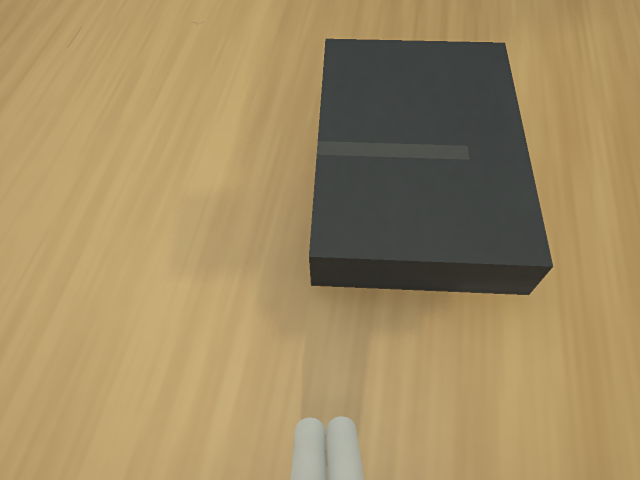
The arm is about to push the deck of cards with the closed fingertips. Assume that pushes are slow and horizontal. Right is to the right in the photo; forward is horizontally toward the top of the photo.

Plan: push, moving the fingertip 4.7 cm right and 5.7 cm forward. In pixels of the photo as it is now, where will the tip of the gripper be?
(500, 227)

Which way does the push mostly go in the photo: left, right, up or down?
up

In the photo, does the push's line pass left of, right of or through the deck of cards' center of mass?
Right of it

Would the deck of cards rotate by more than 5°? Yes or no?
Yes

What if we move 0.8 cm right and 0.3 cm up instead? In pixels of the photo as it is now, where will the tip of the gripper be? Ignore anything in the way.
(364, 458)
